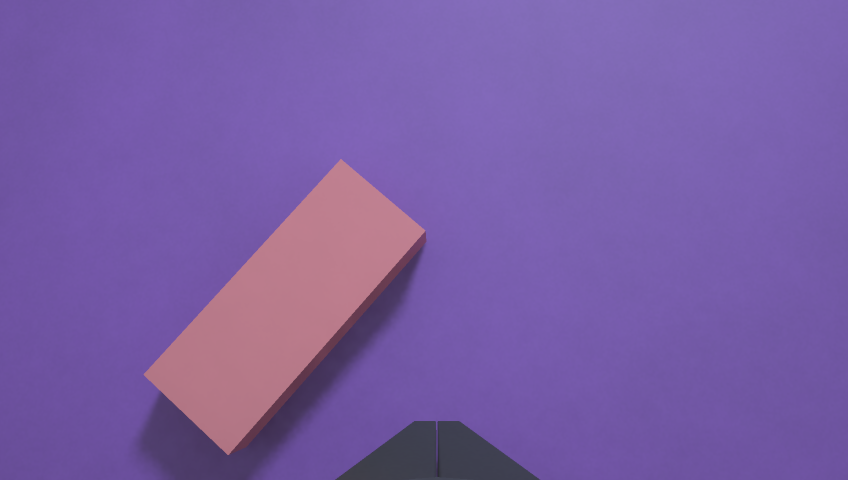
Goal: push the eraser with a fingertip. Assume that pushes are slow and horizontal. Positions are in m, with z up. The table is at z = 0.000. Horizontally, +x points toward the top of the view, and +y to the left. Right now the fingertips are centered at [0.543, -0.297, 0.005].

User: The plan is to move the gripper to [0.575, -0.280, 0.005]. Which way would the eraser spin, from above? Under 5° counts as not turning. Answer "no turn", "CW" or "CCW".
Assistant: CCW
